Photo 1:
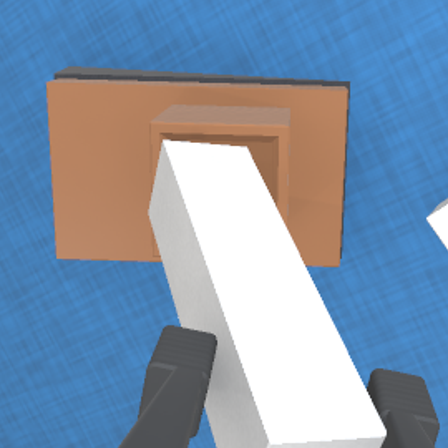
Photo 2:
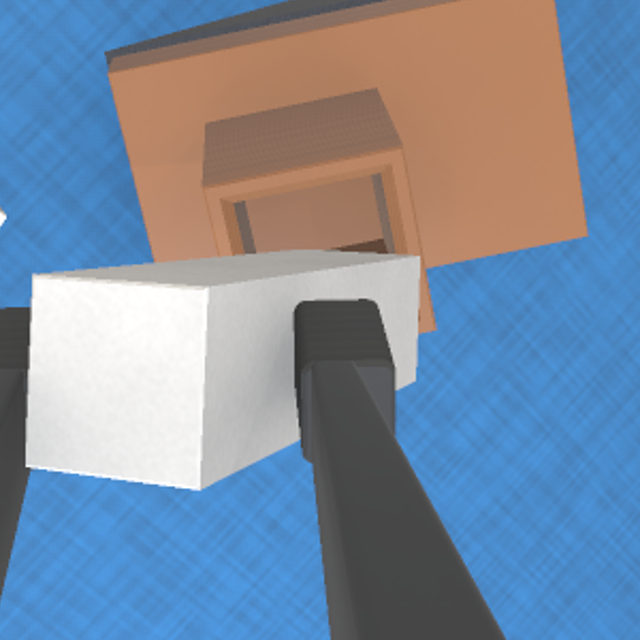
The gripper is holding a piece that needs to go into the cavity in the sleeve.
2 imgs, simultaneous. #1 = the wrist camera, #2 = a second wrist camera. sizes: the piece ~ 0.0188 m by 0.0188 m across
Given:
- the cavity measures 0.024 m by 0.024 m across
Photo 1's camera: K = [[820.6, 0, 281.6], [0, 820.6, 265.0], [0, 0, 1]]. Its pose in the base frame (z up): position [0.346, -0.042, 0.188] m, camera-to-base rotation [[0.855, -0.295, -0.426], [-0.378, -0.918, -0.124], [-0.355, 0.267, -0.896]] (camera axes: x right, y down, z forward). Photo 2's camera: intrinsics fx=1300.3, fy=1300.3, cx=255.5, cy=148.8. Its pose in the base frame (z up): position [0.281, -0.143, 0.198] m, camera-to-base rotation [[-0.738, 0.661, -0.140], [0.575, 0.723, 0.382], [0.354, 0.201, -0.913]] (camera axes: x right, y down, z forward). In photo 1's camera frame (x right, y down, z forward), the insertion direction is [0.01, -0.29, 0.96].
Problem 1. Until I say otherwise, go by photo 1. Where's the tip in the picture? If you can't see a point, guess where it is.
[196, 179]
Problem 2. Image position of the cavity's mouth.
[219, 193]
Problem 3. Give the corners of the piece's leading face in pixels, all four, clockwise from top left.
[162, 139], [246, 146], [227, 216], [147, 212]
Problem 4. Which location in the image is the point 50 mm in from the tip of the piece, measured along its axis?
[256, 334]
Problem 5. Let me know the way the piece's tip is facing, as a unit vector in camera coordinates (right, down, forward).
[-0.29, -0.63, 0.72]
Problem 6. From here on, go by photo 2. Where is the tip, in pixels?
[359, 313]
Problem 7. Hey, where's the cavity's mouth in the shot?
[321, 260]
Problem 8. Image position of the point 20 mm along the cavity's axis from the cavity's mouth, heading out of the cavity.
[331, 311]
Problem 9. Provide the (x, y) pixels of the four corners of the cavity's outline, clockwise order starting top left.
[233, 206], [381, 176], [407, 313], [263, 342]
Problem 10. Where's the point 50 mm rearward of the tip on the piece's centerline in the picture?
[237, 346]
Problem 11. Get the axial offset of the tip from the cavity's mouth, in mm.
11 mm
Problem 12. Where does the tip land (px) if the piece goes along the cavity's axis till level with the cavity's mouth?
[352, 285]
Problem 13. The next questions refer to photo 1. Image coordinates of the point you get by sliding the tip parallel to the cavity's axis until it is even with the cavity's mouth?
[202, 170]
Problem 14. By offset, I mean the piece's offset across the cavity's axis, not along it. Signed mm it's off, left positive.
4 mm
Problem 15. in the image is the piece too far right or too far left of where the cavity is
too far left
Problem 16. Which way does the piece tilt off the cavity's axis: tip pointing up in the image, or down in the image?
up
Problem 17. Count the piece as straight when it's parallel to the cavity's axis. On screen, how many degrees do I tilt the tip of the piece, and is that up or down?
23°, down
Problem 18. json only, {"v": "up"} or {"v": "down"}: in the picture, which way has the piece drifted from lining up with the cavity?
{"v": "up"}
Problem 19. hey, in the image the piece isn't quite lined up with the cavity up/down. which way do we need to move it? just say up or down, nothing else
down
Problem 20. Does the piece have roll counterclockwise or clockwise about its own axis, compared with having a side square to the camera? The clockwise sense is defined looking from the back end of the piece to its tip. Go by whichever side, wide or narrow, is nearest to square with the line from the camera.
clockwise
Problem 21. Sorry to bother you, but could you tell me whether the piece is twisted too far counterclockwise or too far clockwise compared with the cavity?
Clockwise
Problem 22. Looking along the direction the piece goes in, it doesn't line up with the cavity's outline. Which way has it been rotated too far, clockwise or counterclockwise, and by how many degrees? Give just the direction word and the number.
clockwise 11
